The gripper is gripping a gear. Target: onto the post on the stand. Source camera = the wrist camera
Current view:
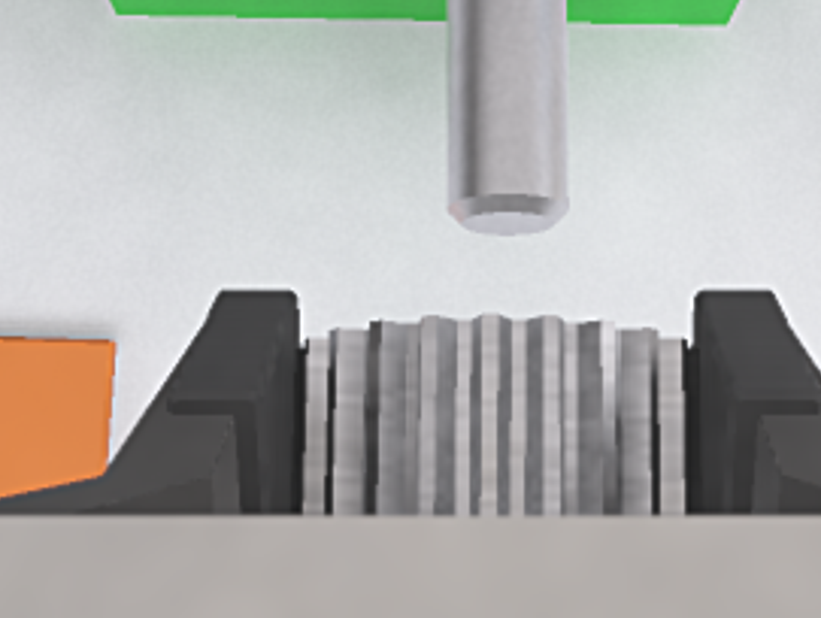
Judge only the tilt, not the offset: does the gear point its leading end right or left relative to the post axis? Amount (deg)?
0°

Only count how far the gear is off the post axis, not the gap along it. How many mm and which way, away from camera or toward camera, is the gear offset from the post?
2.5 mm toward the camera.

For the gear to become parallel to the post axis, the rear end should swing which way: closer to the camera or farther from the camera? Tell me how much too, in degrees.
farther, 1°

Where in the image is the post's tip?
(507, 224)

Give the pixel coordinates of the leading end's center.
(497, 357)

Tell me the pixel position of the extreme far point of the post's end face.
(507, 235)

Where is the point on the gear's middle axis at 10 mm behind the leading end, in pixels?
(497, 488)

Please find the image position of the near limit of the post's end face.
(507, 212)

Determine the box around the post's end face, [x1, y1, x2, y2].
[461, 212, 554, 235]

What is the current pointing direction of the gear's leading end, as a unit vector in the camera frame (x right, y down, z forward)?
[0.01, -0.98, 0.21]

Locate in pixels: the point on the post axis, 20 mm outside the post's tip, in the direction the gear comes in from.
(508, 477)

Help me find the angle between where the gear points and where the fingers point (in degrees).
57°

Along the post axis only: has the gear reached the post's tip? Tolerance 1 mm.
no

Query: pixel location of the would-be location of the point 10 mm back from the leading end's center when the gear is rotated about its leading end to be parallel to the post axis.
(497, 488)

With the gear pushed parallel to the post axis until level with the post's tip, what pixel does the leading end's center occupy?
(497, 216)
